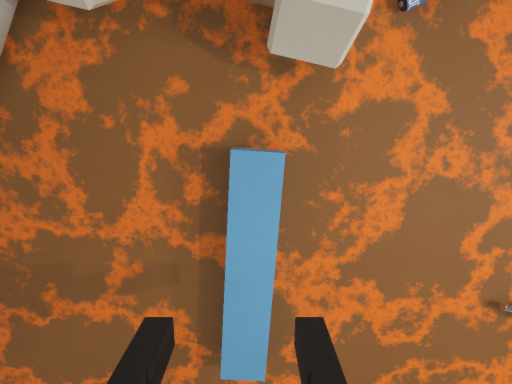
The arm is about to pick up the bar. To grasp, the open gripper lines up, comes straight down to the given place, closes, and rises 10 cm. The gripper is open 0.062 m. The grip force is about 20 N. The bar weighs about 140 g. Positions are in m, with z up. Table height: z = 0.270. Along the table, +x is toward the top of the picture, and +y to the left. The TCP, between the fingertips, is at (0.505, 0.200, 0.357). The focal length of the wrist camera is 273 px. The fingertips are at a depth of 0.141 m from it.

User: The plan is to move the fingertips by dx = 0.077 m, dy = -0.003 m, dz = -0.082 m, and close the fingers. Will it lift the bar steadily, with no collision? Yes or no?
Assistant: Yes

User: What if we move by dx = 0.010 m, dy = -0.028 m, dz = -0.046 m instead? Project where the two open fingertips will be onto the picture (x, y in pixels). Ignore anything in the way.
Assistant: (234, 268) and (326, 268)

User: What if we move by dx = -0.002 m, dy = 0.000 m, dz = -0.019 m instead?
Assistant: (183, 310) and (289, 310)

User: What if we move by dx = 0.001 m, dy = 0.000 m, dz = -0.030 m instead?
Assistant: (187, 294) and (287, 294)

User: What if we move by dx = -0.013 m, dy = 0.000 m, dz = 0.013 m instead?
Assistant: (168, 373) and (297, 373)
